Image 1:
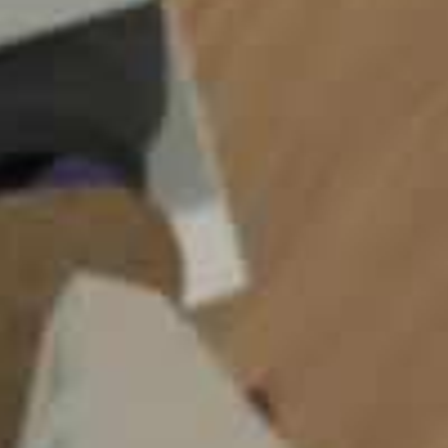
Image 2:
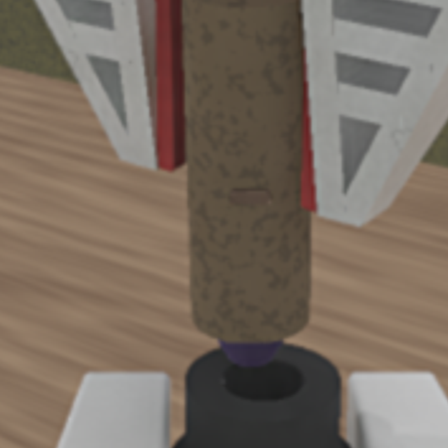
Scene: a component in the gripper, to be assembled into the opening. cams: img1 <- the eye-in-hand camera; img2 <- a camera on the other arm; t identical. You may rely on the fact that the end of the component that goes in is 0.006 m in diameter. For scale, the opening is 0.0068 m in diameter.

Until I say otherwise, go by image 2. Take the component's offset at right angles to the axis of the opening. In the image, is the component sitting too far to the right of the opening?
No
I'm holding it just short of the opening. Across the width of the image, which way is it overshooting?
To the left.
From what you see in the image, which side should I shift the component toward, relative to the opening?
The right
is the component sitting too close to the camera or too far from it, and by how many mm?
too far from the camera, 3.1 mm
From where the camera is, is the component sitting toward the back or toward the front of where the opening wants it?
back
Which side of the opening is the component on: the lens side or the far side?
the far side
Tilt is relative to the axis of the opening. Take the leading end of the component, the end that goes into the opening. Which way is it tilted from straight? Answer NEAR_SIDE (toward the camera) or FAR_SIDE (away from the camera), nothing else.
FAR_SIDE
